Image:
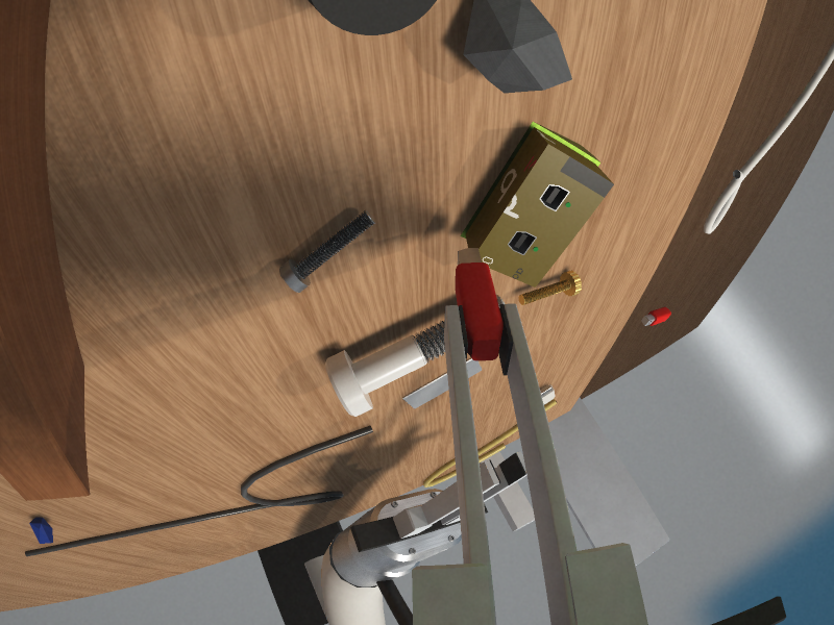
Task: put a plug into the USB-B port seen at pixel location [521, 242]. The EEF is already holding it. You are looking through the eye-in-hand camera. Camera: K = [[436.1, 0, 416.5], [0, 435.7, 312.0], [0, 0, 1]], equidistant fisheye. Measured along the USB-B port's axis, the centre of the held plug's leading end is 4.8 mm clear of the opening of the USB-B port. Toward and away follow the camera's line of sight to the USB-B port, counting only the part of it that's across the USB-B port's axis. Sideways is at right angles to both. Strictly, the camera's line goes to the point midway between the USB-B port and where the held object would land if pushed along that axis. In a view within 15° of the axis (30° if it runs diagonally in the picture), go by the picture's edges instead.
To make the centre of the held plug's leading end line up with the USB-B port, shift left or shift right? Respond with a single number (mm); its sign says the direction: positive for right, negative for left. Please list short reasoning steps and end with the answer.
Tip at (467, 256), USB-B port at (521, 242)
Gap along the axis ≈ 4.8 mm
Pushed straight in, it lands at (466, 249)
Its miss has a component of 55.2 px left
Scale that way ≈ 2.67 px/mm
Offset = 55.2 / 2.67 = 20.7 mm
Final answer: 20.7

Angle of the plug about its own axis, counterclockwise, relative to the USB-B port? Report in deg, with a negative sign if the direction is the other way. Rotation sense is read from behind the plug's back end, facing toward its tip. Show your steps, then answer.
Across its tip, its midline runs from (457, 257) to (477, 256)
Matched to the USB-B port, that would run from (458, 253) to (476, 260)
So it's rolled about 27° counterclockwise
Final answer: 27

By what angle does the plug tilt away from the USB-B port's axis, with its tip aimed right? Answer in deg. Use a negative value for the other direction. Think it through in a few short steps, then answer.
Tip at (467, 256)
30 mm back along its center line: (478, 311)
If it were straight, that would be at (478, 311)
The difference has a component of 0.0 px left
At about 3.21 px/mm, that's 0.0 / 3.21 = 0.0 mm
Its back end leans asin(0.0 / 30) = 0° that way
Final answer: 0
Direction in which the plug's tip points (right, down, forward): [-0.02, -0.67, 0.75]
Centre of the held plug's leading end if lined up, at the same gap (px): (524, 249)
